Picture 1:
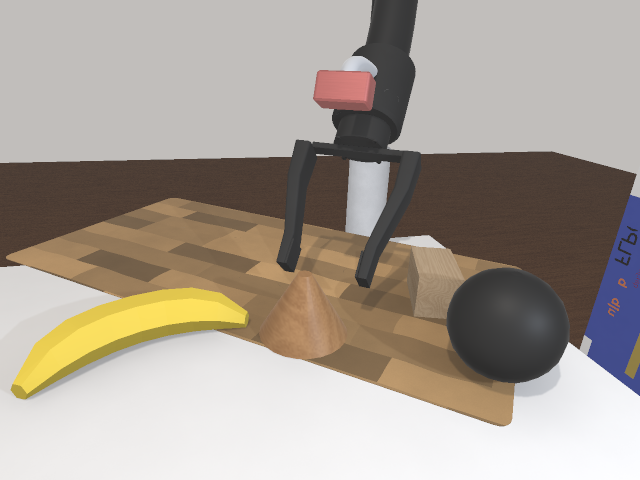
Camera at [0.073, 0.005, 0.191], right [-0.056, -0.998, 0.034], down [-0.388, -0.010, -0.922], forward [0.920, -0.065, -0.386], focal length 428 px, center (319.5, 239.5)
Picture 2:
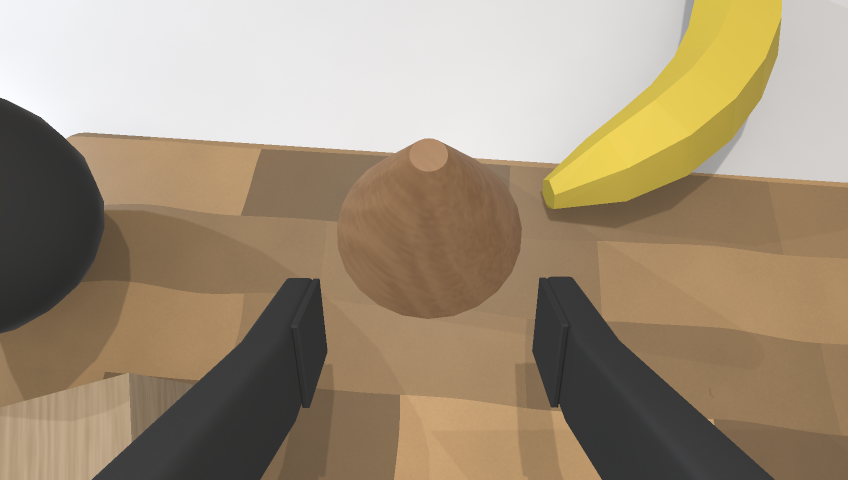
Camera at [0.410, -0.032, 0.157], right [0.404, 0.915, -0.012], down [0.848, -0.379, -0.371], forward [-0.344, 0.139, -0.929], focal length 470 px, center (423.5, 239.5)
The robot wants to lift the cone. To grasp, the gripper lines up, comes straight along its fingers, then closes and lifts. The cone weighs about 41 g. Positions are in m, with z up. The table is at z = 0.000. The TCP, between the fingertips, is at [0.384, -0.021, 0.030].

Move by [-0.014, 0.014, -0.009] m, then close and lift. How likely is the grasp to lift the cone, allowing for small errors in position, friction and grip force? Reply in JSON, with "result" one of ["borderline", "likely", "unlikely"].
{"result": "unlikely"}

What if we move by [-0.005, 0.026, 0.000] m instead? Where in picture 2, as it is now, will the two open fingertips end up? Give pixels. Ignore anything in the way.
[404, 265] and [608, 264]

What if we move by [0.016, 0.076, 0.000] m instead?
[592, 260] and [796, 259]
